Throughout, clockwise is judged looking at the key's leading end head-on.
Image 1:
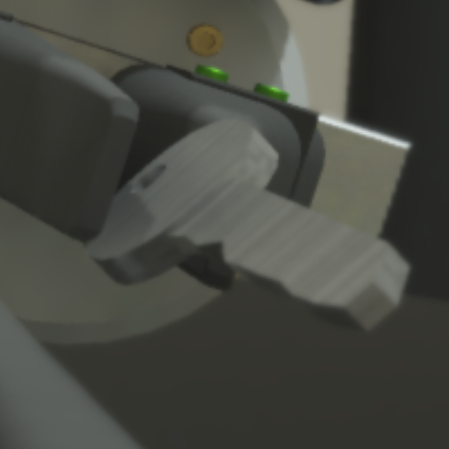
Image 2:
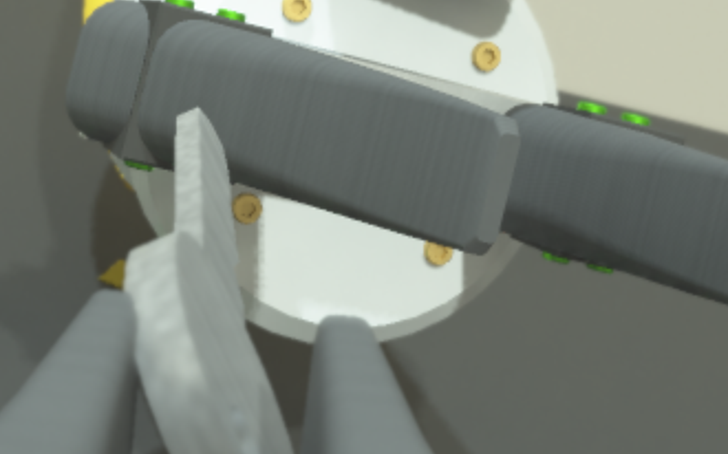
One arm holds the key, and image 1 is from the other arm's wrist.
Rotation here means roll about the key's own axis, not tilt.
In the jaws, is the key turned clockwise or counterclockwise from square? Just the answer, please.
Clockwise
